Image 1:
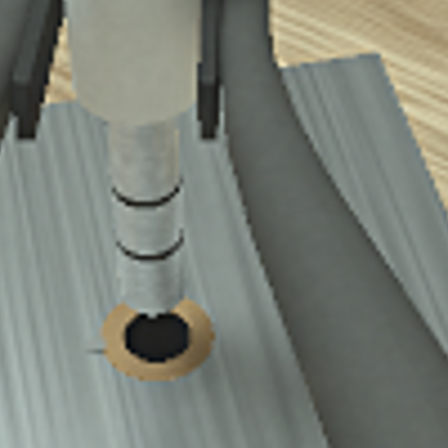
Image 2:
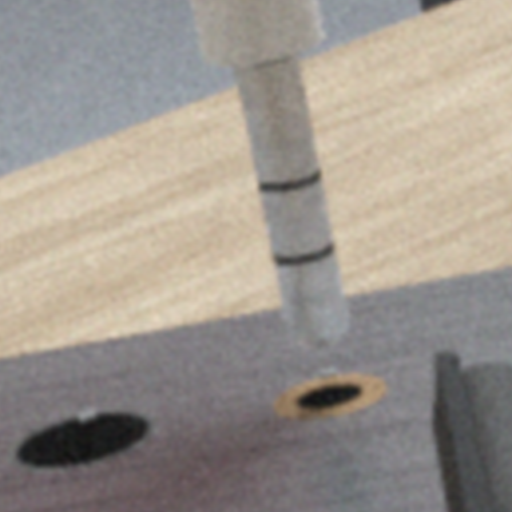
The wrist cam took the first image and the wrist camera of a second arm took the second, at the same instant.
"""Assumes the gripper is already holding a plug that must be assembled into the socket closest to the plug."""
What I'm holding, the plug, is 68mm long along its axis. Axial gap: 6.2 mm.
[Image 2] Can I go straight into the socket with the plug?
Yes. It's lined up and straight, so slide it straight in.
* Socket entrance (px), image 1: [157, 336]
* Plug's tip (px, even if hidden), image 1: [153, 296]
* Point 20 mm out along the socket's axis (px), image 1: [148, 205]
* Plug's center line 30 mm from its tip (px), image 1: [139, 77]
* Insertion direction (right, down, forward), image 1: [0.01, 0.78, 0.62]
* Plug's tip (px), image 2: [321, 339]
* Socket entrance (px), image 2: [329, 396]
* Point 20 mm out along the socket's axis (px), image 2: [292, 209]
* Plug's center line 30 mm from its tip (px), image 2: [263, 49]
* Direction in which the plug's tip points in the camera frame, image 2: [0.19, 0.92, 0.33]
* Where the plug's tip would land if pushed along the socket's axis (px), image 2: [332, 396]
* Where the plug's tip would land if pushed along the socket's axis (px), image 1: [156, 334]

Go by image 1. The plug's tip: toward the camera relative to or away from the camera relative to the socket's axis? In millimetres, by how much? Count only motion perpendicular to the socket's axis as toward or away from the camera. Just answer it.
Away, 0.3 mm

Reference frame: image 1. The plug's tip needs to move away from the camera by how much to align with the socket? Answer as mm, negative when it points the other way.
-0.3

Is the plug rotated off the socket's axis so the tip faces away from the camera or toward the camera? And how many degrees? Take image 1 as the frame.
0 degrees
